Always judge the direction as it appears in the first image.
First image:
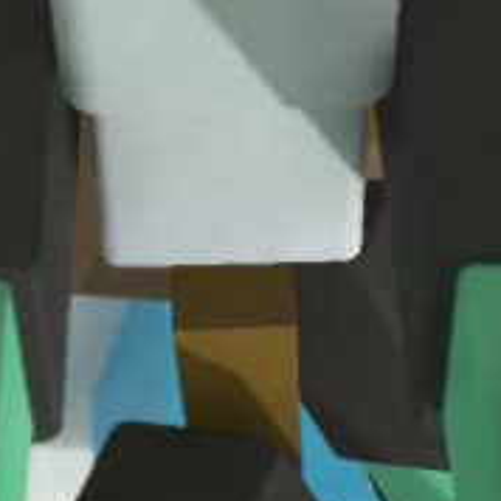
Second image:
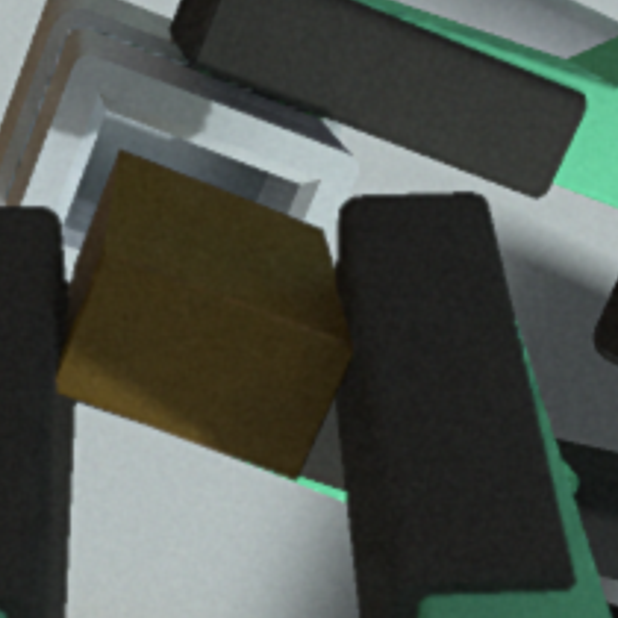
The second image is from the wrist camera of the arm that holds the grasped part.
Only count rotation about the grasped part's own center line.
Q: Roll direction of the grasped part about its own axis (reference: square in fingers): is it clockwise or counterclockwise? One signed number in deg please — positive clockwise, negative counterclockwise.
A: -24
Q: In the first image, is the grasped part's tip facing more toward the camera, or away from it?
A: toward
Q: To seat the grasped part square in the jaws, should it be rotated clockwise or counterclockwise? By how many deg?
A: clockwise, 24°
